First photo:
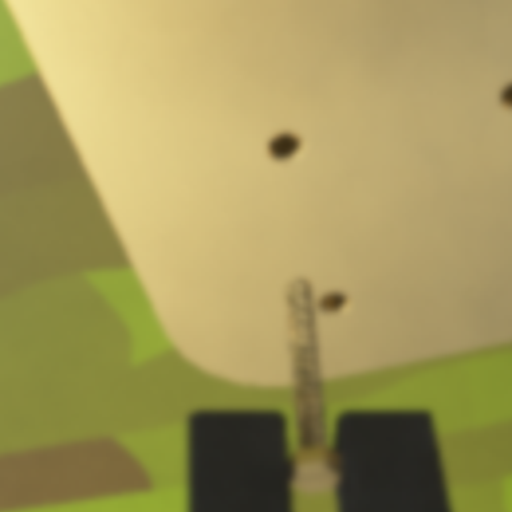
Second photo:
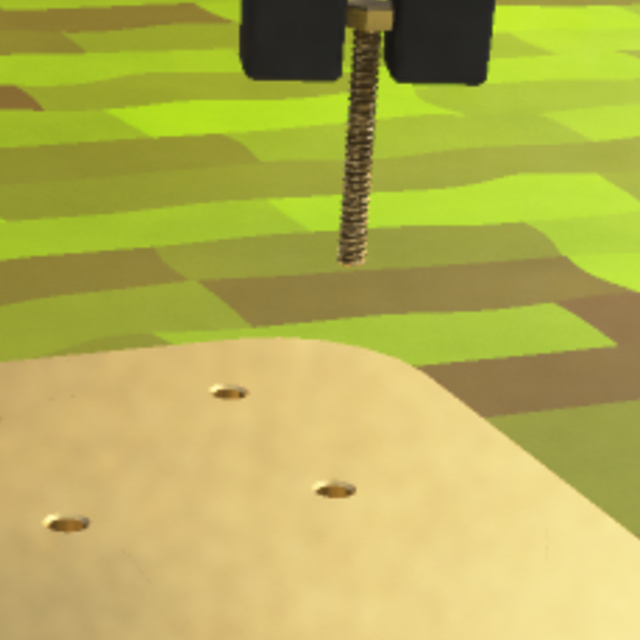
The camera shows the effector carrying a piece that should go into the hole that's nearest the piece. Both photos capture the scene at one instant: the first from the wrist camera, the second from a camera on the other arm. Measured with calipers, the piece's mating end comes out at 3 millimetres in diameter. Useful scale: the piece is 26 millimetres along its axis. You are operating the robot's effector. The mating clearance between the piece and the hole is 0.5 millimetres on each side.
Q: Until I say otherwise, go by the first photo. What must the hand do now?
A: It's lined up and straight, so guide it straight in.
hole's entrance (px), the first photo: [285, 147]
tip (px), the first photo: [298, 286]
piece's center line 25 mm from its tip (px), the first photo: [315, 473]
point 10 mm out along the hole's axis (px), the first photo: [291, 198]
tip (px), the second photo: [351, 263]
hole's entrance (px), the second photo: [334, 489]
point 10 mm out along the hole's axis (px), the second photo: [340, 400]
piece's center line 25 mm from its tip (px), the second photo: [369, 10]
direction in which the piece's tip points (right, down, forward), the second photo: [-0.06, 0.85, 0.52]
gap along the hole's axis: 24.7 mm
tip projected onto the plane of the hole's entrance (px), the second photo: [335, 488]
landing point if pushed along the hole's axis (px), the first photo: [284, 149]
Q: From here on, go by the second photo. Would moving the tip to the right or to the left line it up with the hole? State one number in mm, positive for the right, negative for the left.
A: -0.1
